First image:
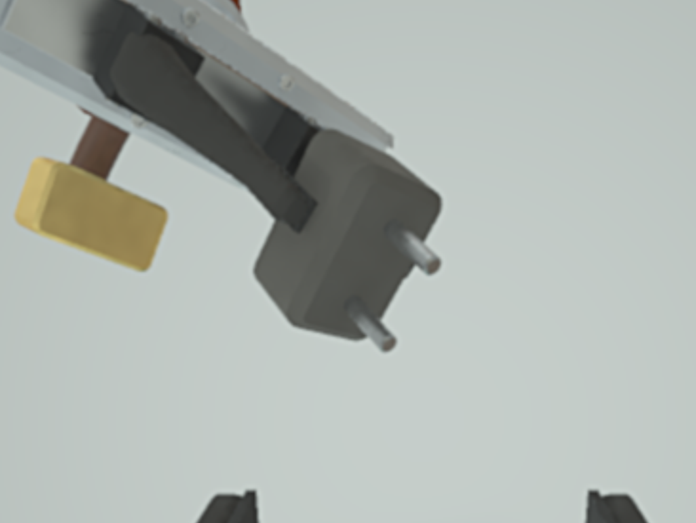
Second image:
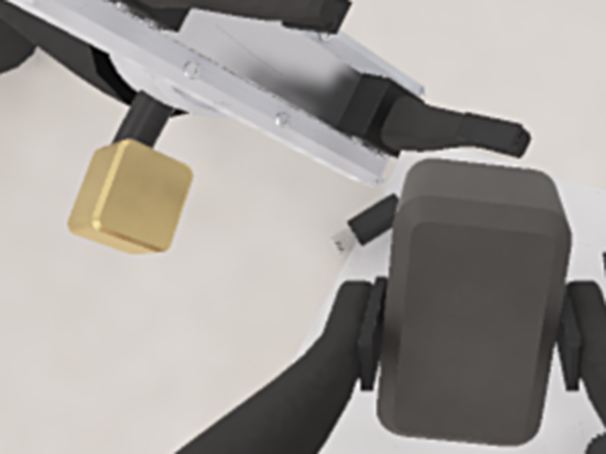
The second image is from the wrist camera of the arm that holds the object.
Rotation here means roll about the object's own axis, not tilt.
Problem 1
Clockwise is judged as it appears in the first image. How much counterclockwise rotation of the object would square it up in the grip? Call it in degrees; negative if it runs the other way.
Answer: -7
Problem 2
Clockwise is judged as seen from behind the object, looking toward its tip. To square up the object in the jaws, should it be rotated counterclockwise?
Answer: yes
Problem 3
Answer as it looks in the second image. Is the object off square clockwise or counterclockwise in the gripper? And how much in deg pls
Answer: clockwise, 7°
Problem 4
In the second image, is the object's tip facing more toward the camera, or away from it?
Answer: away
